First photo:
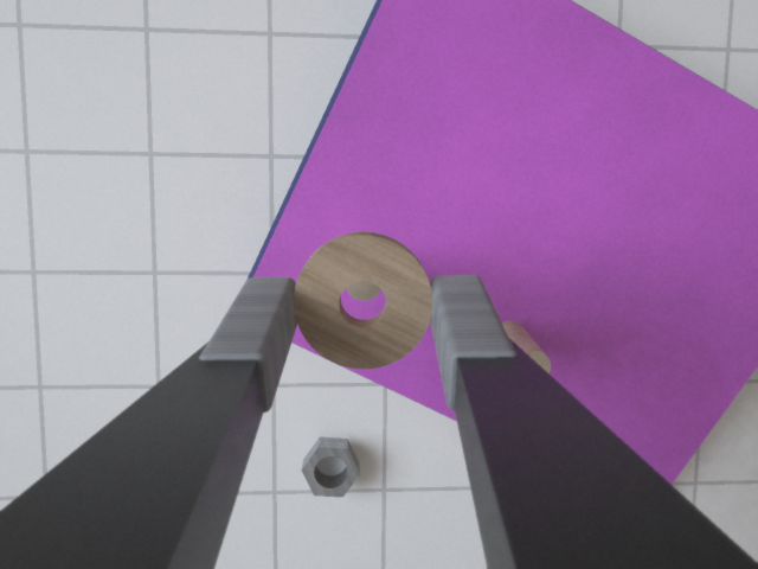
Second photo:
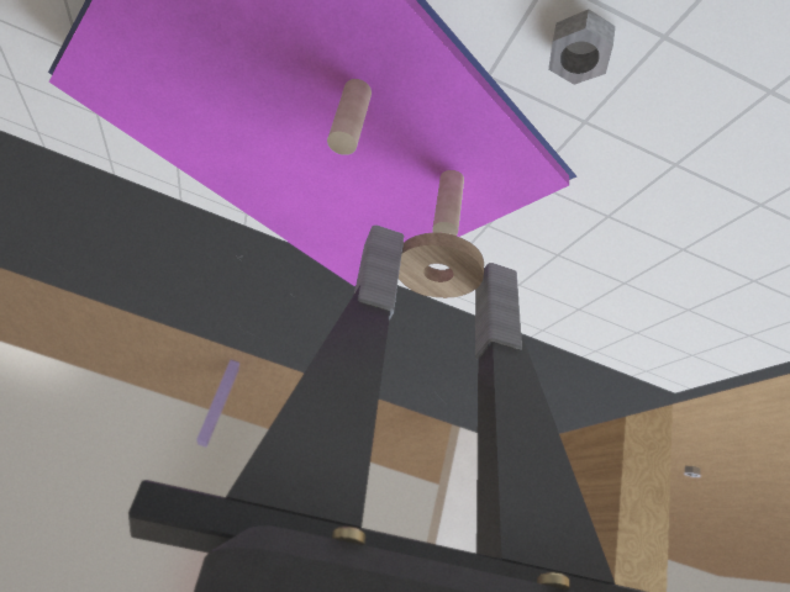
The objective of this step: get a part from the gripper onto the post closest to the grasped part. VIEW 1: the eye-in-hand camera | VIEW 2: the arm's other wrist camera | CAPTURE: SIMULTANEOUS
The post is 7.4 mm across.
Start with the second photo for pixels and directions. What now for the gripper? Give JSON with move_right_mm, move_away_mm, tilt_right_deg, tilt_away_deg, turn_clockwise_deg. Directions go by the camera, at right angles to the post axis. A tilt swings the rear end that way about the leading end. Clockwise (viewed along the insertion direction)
{"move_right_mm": 0.3, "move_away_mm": 0.2, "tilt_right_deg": 0, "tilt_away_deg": 0, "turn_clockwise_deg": 0}
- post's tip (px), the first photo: (363, 283)
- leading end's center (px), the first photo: (363, 297)
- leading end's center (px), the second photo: (440, 260)
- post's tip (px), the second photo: (445, 230)
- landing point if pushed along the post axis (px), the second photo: (444, 230)
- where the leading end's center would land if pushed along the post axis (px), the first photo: (365, 283)
